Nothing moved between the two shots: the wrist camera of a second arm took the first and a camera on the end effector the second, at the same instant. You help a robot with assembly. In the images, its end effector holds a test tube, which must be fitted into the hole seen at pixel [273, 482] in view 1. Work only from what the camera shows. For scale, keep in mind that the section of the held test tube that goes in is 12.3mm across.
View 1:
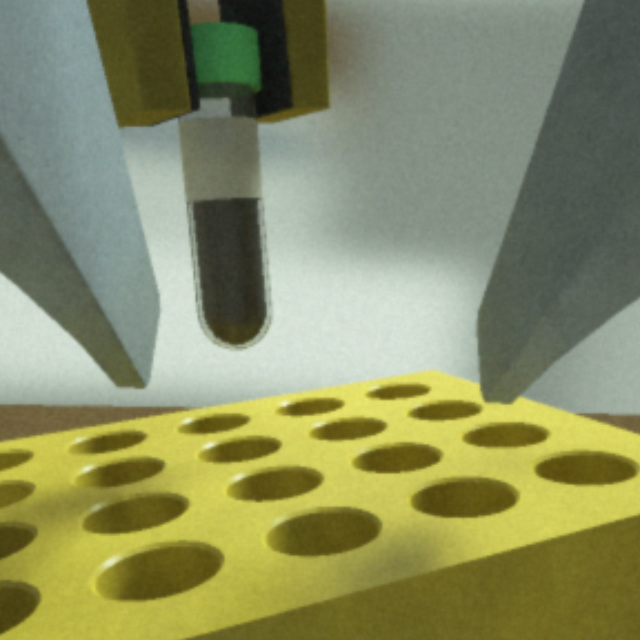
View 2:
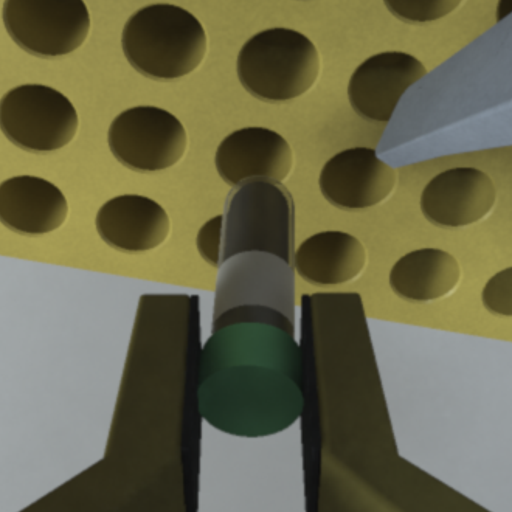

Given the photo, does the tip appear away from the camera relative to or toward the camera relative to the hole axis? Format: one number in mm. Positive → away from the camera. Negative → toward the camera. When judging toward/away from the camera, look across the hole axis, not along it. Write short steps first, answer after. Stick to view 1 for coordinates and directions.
View 1: tip at (238, 348), hole at (273, 482)
View 2: tip at (260, 190), hole at (279, 66)
Let g be the gap along the axis, d the offset away from view 1's camera, and s the offset to the right in view 1
s ≈ -3.3 mm
In view 1 it looks 22.6 mm out along the axis: 0.94 g + 0.33 d = 22.6
In view 2 it looks 21.3 mm out along the axis: 0.48 g + 0.77 d - 0.42 s = 21.3
Solving: g = 19.2 mm, d = 13.9 mm
Answer: 13.9

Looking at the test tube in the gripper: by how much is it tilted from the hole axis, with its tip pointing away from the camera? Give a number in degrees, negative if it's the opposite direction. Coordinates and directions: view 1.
-1

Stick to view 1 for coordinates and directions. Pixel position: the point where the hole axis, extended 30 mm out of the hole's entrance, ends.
(253, 288)

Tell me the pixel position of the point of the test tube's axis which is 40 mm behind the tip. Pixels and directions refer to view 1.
(215, 99)

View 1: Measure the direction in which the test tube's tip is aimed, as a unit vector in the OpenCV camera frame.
[0.07, 0.98, 0.17]

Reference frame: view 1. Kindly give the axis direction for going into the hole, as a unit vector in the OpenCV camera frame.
[0.08, 0.98, 0.19]

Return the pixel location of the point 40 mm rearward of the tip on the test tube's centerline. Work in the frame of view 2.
(252, 352)

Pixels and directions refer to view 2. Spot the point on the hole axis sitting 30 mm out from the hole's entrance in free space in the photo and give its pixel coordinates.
(281, 158)

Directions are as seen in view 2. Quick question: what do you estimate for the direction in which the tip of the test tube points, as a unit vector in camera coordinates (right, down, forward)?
[0.03, -0.65, 0.76]

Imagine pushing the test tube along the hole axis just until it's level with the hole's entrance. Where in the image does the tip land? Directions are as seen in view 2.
(261, 132)

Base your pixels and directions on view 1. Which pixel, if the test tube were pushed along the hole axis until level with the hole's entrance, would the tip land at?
(250, 457)

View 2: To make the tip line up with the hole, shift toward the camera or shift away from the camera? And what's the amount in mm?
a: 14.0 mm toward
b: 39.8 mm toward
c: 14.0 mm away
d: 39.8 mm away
a

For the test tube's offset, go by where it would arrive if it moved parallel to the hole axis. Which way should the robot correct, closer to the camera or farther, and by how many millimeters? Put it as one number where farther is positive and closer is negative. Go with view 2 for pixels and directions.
-14.0 mm
